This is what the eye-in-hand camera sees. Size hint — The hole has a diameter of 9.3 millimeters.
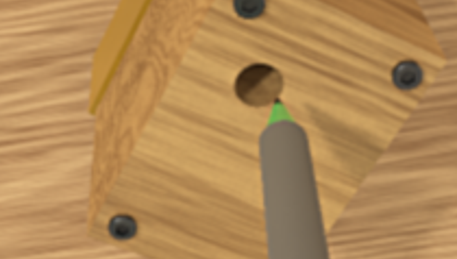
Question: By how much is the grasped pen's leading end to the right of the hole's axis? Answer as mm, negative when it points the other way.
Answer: 2.8
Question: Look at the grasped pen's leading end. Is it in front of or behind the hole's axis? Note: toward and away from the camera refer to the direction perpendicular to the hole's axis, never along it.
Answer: in front
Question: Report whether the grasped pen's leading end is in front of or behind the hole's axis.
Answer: in front
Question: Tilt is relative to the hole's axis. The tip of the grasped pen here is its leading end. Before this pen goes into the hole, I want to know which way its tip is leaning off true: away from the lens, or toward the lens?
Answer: Away from the lens
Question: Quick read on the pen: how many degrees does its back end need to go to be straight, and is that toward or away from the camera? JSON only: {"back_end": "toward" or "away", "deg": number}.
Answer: {"back_end": "away", "deg": 6}
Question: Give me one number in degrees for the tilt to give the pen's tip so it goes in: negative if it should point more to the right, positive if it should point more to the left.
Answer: +2°
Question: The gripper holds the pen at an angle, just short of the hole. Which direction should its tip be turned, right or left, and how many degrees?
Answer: Left, 2 degrees
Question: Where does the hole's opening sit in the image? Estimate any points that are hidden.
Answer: (258, 85)
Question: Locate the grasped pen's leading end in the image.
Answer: (277, 99)
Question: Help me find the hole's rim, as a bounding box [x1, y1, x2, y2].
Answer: [233, 63, 283, 107]
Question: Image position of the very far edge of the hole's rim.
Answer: (263, 106)
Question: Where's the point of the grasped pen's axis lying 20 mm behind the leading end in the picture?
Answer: (284, 152)
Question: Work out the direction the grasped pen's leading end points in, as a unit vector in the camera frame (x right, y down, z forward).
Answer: [-0.01, -0.50, 0.87]
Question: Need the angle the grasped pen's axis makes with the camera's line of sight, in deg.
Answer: 25°
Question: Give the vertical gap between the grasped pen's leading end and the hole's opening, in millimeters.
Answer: 10.4 mm
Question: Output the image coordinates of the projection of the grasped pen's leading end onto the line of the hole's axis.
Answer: (264, 113)
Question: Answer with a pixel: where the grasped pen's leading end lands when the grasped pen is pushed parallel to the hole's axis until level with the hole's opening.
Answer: (271, 71)
